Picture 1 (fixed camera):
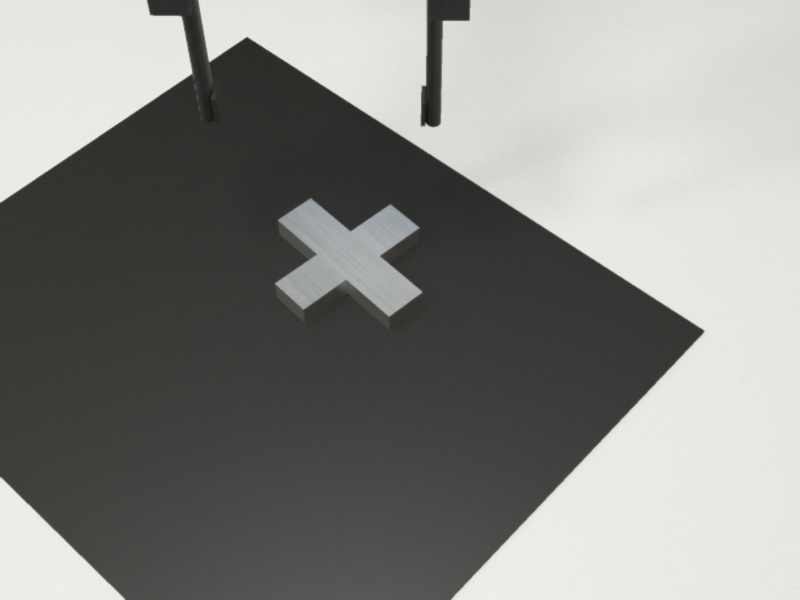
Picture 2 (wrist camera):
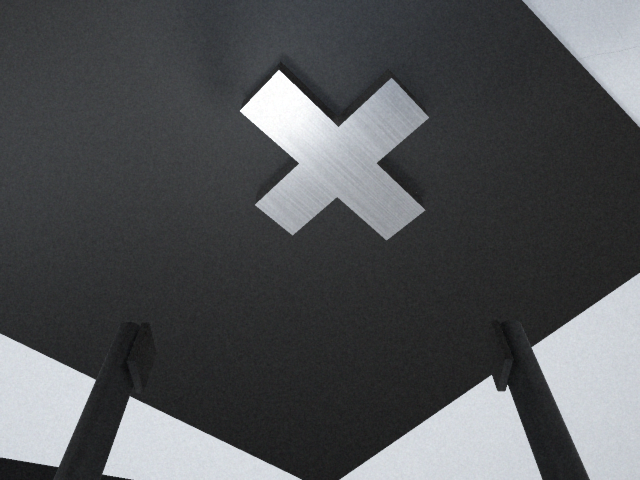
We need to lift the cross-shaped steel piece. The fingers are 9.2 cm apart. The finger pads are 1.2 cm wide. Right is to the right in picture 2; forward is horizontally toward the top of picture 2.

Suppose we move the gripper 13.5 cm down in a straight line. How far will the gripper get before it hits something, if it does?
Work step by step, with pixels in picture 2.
Path of the gripper's tip: (320, 336) to (319, 137)
Height above the table: 11.4 cm to -2.2 cm
After 11.5 cm, a finger hits the table at (427, 144).
Answer: About 11.5 cm
